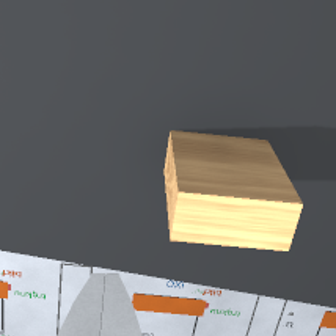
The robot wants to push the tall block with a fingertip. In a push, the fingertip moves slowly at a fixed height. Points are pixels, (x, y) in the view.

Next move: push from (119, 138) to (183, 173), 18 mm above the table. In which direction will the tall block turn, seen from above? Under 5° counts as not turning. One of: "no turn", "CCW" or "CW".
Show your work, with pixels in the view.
In the view, it goes mostly right.
The center of mass is at (224, 185). Projected to the push's height, it's at (218, 168).
The push's line passes below the center of mass.
Pushing right, below the center of mass, turns it counterclockwise.
Answer: CCW
